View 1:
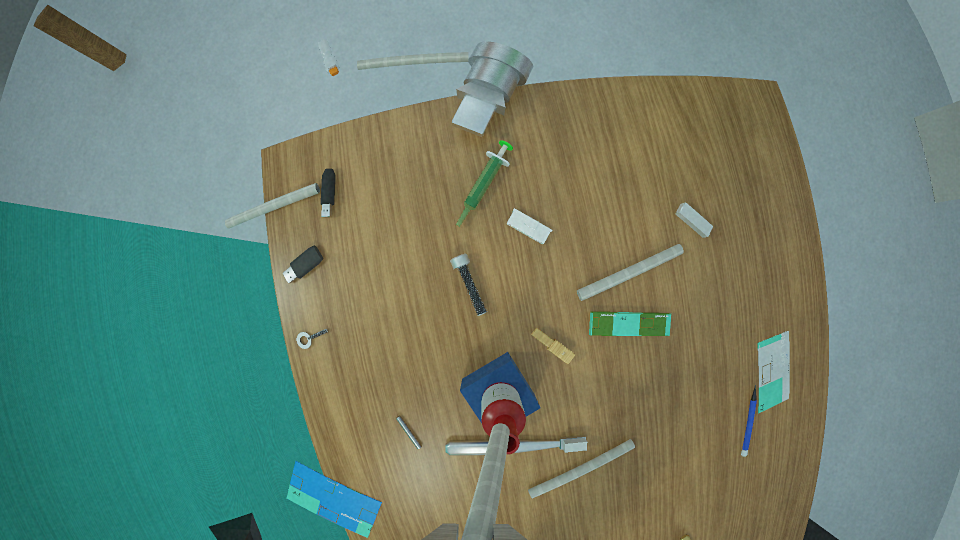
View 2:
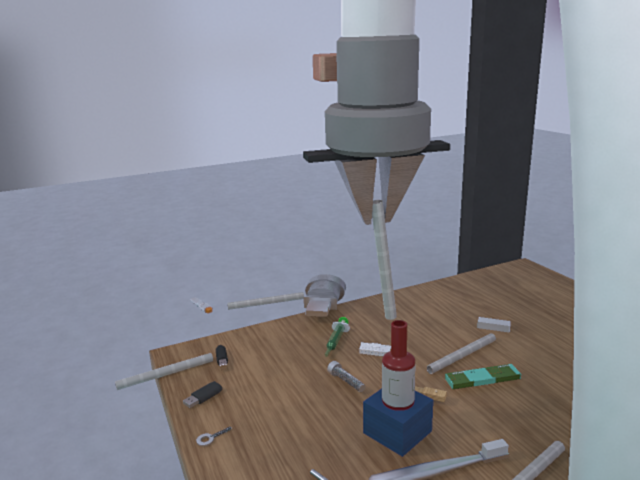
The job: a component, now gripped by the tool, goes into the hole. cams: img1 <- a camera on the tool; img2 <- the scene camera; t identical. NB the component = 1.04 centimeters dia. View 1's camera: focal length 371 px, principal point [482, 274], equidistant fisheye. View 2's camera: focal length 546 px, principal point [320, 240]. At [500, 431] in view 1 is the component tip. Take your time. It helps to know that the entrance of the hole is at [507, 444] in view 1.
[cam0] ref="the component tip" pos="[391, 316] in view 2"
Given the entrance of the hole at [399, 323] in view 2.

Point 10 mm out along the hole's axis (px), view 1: [508, 451]
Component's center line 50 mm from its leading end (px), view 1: [491, 474]
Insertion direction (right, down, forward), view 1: [0.00, 0.01, 1.00]
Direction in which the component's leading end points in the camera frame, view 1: [0.13, 0.00, 0.99]
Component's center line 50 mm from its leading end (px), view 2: [384, 267]
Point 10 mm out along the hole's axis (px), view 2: [399, 313]
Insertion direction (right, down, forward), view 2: [0.04, 0.94, 0.35]
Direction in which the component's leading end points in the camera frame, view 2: [0.16, 0.91, 0.38]
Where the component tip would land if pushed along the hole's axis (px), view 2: [391, 319]
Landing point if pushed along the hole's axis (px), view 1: [500, 429]
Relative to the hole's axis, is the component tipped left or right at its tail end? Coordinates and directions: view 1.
Left
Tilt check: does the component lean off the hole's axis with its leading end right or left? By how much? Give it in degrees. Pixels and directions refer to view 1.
Right, 7 degrees
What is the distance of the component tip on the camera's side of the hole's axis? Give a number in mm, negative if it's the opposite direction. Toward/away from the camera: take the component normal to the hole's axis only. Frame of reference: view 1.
+10.2
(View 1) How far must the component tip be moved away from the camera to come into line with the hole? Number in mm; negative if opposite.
+10.2
